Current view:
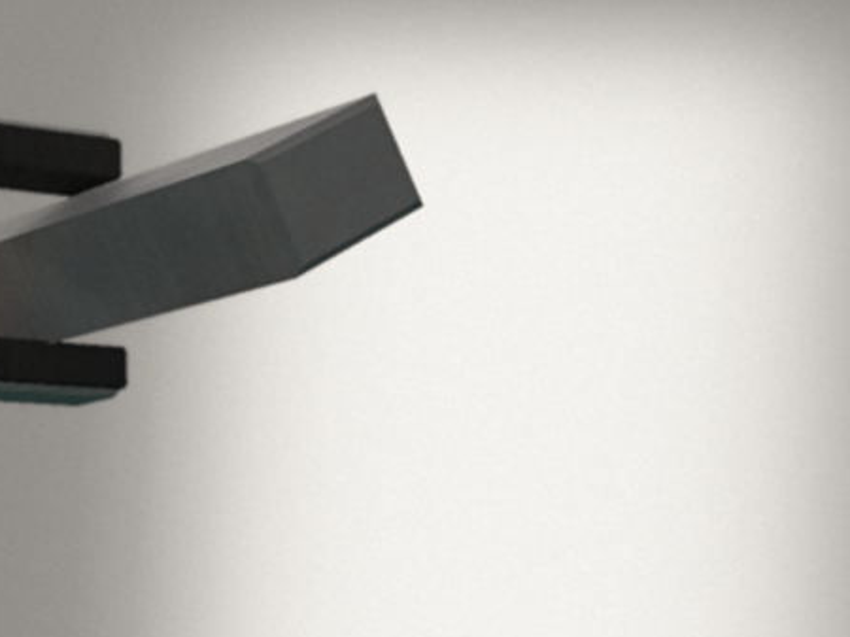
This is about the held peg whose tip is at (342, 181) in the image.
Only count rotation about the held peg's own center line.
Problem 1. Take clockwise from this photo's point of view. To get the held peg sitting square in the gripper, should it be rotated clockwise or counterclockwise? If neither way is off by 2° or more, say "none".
Clockwise
